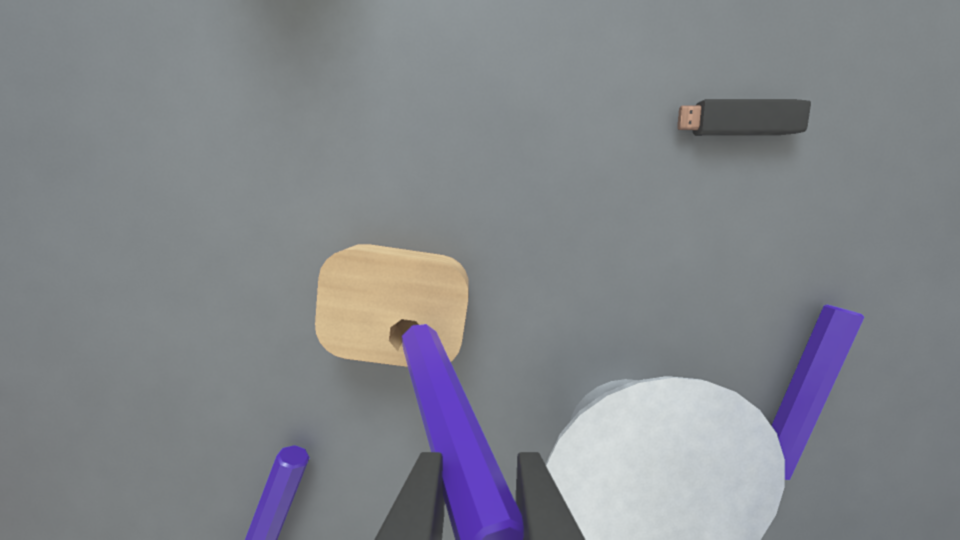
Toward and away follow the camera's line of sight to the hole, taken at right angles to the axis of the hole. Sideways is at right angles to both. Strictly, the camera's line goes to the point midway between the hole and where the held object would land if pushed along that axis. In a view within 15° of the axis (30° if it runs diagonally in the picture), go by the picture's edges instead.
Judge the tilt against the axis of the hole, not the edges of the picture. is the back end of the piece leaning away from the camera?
yes

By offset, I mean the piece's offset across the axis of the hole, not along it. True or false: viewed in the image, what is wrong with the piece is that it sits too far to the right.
True

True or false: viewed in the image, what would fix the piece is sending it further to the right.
False

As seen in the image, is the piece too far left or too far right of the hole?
Too far right

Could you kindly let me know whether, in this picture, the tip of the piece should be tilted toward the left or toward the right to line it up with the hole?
The tip should be tilted toward the right.

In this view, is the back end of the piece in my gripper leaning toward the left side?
No

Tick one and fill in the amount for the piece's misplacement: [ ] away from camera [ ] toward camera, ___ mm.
Toward camera, 2.2 mm
